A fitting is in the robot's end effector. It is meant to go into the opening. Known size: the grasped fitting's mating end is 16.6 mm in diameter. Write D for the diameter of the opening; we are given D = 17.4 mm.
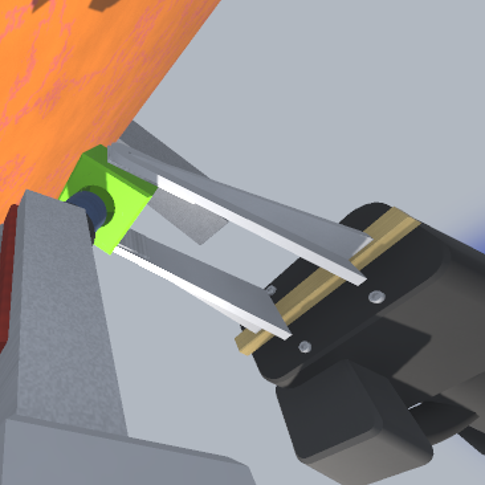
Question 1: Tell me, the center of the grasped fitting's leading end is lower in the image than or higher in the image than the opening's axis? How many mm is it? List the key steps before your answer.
Tip at [86, 210], opening at [93, 207]
Gap along the axis ≈ 2.4 mm
Pushed straight in, it lands at [88, 208]
Its miss has a component of 2.3 px toward the bottom of the picture
Scale that way ≈ 2.37 px/mm
Offset = 2.3 / 2.37 = 1.0 mm
So: 1.0 mm lower
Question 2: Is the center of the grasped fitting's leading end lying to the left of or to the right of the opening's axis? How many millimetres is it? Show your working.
Tip at [86, 210], opening at [93, 207]
Gap along the axis ≈ 2.4 mm
Pushed straight in, it lands at [88, 208]
Its miss has a component of 4.3 px left
Scale that way ≈ 2.42 px/mm
Offset = 4.3 / 2.42 = 1.8 mm
So: 1.8 mm left
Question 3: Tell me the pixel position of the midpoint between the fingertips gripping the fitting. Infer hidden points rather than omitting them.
[13, 278]
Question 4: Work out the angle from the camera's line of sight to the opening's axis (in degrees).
24
